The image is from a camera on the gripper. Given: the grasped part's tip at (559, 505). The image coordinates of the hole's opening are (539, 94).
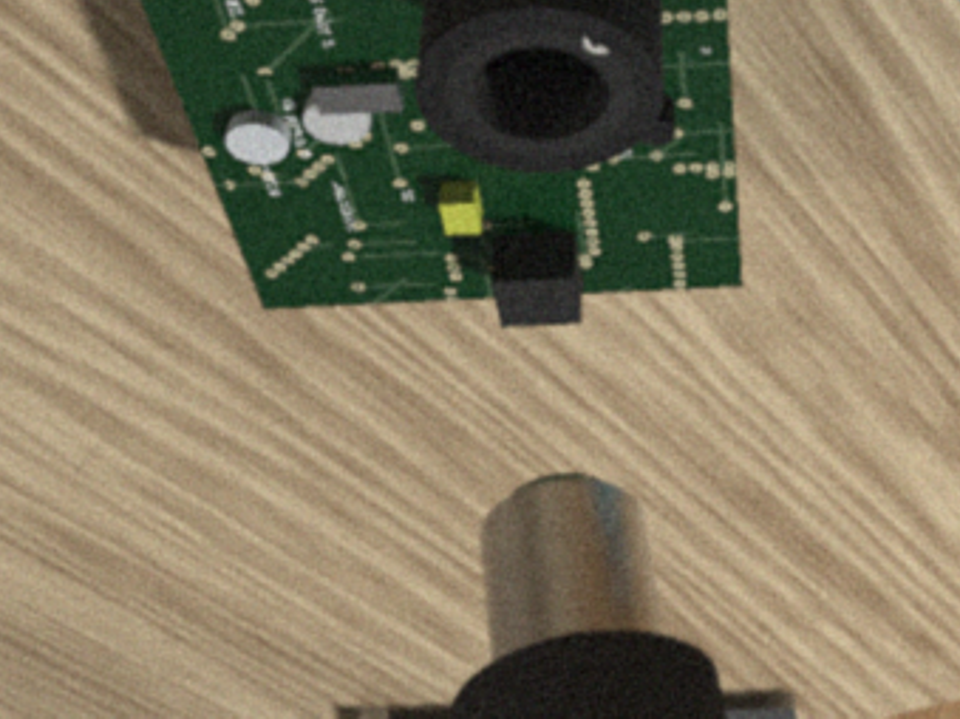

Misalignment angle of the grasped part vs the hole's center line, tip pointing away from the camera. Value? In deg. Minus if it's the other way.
4.7

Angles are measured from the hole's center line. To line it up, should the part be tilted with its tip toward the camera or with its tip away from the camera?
Tilt it 4.7° with its tip toward the camera.

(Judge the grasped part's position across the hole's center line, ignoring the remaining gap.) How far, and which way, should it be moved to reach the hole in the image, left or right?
2.5 mm left

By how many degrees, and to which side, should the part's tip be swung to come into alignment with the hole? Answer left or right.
7.9 degrees, right

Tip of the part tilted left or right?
Left

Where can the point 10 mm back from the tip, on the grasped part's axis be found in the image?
(577, 641)

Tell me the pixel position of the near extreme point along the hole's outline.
(540, 46)

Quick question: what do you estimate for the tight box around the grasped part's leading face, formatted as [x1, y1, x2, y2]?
[502, 472, 615, 537]

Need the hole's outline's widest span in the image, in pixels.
140 px

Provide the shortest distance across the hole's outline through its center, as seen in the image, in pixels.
93 px

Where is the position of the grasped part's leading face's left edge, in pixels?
(502, 511)

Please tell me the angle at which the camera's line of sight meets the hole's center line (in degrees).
48.5°

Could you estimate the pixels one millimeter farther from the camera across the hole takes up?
8.1

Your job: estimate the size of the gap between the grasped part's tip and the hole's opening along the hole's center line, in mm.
37.1 mm

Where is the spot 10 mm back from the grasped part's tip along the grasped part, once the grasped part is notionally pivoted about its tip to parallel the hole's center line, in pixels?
(555, 648)

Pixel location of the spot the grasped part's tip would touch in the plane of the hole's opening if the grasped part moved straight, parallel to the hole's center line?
(569, 94)
